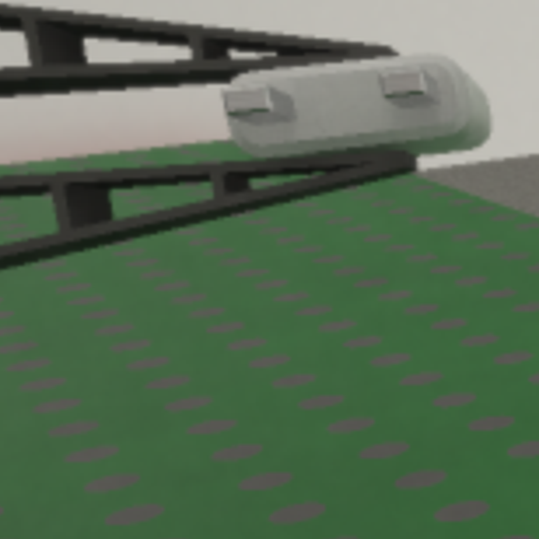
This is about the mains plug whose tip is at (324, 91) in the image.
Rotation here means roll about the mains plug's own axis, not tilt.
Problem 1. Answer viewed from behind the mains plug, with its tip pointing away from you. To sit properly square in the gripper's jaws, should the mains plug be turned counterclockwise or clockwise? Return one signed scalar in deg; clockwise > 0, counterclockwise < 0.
-3

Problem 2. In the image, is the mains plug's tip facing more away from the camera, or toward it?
Toward
